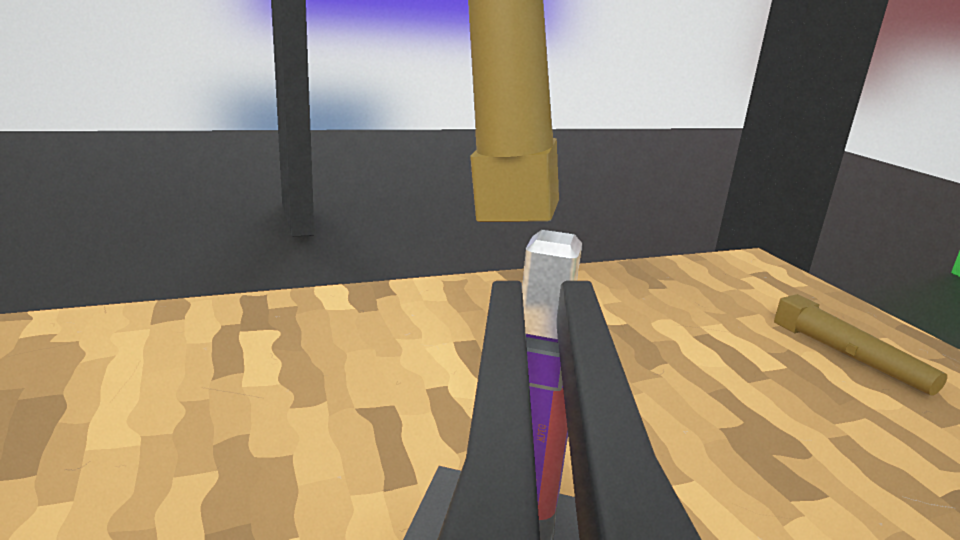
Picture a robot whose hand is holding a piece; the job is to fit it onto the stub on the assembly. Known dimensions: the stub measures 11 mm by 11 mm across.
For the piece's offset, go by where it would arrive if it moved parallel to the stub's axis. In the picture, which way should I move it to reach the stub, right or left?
right
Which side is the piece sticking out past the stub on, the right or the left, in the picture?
left
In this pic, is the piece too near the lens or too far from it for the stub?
Too far
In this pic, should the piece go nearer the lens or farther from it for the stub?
Nearer
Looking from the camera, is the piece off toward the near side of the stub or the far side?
Far side
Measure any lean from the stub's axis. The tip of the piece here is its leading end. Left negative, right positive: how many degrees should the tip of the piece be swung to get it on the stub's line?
-9°
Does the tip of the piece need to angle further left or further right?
Further left
